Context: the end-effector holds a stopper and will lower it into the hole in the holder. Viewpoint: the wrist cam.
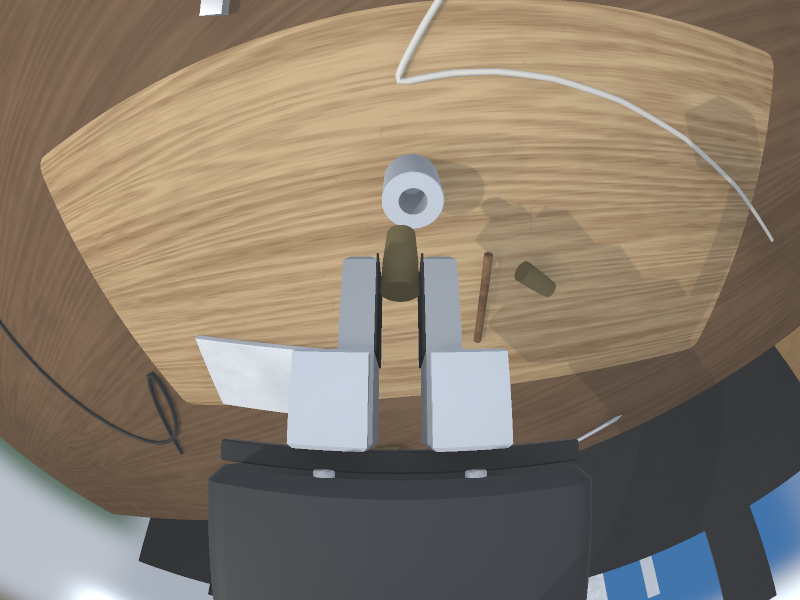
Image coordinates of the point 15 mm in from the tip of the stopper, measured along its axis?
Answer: (400, 270)
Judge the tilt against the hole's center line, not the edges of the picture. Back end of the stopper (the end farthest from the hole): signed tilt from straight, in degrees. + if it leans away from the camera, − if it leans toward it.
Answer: 22°
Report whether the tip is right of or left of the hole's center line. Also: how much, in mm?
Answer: 4.9 mm left
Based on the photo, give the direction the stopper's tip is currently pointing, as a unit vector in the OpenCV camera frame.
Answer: [0.02, -0.88, 0.48]
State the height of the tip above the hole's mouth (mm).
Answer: 24.3
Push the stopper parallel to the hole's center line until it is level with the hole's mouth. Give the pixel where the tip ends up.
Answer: (401, 205)
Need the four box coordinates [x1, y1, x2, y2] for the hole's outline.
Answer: [398, 188, 427, 214]
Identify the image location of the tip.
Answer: (401, 234)
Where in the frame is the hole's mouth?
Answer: (413, 201)
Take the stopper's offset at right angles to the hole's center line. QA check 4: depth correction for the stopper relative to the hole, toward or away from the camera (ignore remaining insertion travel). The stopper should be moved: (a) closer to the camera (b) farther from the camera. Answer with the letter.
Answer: a
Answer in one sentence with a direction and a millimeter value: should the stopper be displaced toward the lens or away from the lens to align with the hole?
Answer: It should be displaced 1.5 mm toward the lens.
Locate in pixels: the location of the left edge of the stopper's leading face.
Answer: (387, 234)
